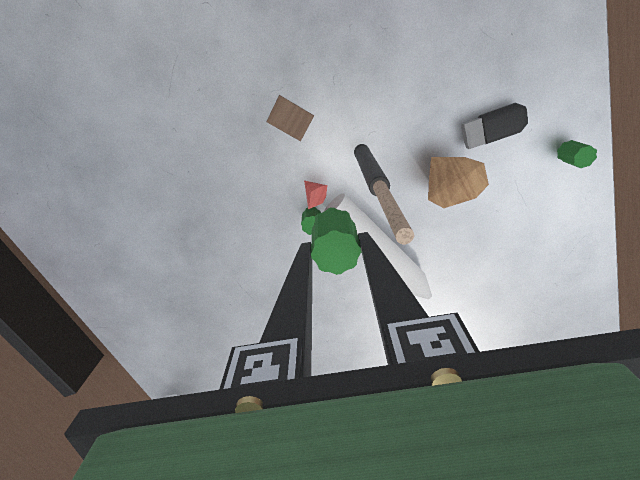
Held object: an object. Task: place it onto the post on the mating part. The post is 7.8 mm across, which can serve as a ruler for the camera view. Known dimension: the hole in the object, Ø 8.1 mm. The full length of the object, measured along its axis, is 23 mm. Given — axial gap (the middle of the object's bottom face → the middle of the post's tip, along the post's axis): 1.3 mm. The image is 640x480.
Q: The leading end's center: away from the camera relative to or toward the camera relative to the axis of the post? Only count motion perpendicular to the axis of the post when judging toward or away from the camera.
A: Toward
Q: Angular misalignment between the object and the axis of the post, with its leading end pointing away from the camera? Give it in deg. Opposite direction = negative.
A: 0.0
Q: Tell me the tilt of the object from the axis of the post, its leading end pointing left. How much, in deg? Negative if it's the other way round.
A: 0.0
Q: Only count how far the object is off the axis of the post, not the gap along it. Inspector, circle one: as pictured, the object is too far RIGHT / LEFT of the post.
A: Left
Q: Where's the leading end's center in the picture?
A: (333, 227)
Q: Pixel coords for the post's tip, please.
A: (405, 236)
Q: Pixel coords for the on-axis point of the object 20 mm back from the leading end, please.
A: (335, 249)
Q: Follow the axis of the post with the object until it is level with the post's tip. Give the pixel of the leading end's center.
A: (333, 226)
